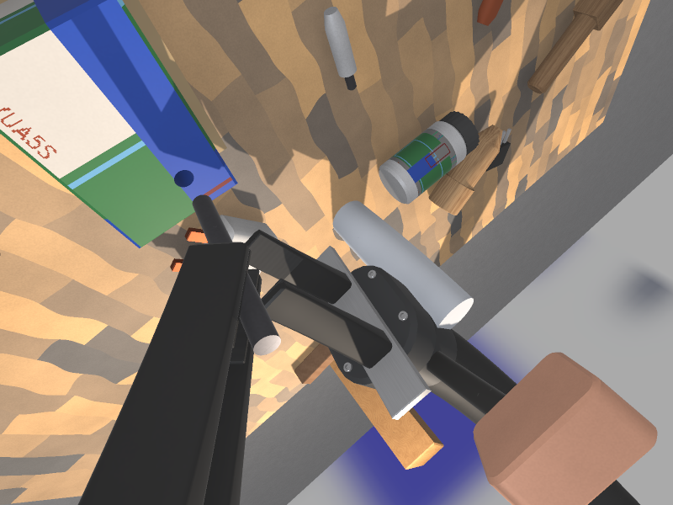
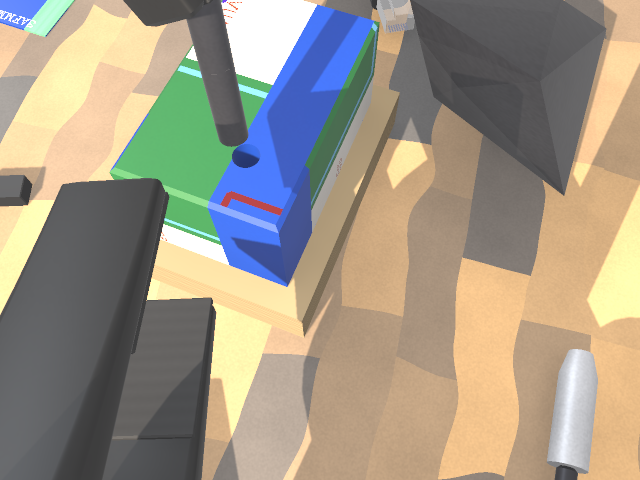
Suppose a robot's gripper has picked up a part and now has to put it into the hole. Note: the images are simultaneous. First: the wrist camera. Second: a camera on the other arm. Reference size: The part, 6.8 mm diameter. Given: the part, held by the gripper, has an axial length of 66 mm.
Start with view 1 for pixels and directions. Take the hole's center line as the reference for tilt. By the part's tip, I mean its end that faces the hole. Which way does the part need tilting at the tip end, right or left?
Left
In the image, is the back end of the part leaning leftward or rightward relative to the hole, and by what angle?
Leftward, 6°
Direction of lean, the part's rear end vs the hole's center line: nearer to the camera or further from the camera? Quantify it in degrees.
7° nearer
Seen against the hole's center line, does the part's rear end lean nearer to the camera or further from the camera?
Nearer
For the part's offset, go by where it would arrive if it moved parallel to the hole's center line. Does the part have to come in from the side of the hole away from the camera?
Yes
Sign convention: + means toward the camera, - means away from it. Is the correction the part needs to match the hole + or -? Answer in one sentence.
The correction is +.
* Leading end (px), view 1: (202, 203)
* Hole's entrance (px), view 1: (184, 178)
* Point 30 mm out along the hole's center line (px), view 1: (216, 226)
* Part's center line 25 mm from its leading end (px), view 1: (221, 244)
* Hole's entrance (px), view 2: (246, 155)
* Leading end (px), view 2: (233, 135)
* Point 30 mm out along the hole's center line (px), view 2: (227, 71)
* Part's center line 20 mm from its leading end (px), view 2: (216, 63)
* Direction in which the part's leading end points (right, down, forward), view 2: [0.05, 0.56, 0.83]
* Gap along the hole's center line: 12.8 mm
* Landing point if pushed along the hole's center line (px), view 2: (241, 166)
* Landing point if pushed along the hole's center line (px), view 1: (189, 184)
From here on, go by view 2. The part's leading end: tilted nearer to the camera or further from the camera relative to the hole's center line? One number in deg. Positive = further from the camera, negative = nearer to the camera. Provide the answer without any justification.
-9
